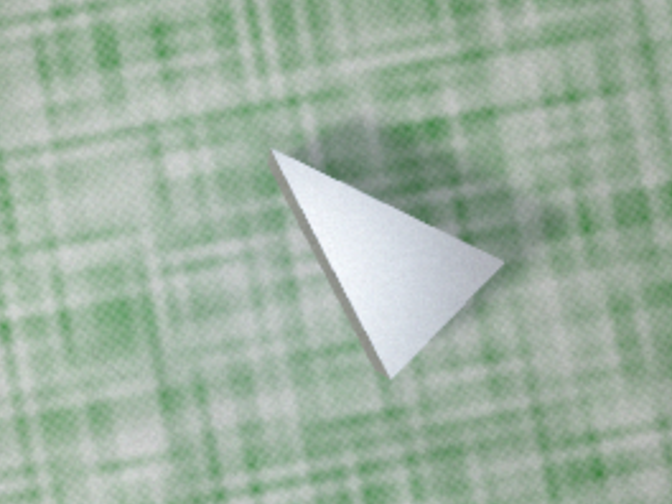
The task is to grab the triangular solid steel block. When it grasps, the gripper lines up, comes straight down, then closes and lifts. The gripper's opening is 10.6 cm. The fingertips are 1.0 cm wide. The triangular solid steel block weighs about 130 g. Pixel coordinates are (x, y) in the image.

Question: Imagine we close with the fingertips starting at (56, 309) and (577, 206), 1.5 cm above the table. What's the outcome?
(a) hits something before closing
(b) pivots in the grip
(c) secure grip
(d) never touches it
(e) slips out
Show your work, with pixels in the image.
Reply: Way in: clear.
The fingers overlap it by 0.8 cm from their tips.
Width at the pads: 1.9 cm
Once gripped, the pads press on it about 20° from head-on.
Weight: about 130 g
Center of mass: (380, 264), 0.4 cm horizontally from the middle of where it's gripped
The pads can hold that.
Answer: c
